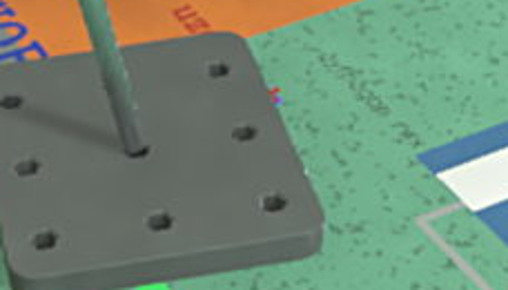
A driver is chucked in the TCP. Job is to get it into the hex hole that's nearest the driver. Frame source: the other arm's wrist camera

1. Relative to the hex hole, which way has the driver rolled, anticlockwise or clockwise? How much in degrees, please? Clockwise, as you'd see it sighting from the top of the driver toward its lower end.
Can't tell exactly from this view: somewhere between 23° clockwise and 12° anticlockwise. I'd look again from closer, or from another side.
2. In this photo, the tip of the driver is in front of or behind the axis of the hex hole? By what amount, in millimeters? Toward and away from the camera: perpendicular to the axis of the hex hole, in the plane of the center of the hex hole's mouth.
0.7 mm in front
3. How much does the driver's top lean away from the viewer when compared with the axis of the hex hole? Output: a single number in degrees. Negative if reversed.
-11
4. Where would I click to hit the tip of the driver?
(134, 144)
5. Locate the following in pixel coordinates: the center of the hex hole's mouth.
(135, 148)
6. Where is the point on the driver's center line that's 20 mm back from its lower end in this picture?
(118, 90)
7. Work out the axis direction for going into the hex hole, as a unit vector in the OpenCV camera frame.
[0.06, 0.70, 0.71]
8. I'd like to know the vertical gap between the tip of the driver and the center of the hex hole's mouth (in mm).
1.9
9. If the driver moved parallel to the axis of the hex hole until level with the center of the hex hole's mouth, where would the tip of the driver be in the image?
(135, 150)
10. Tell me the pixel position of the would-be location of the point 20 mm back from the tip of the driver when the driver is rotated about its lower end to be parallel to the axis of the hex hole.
(132, 77)
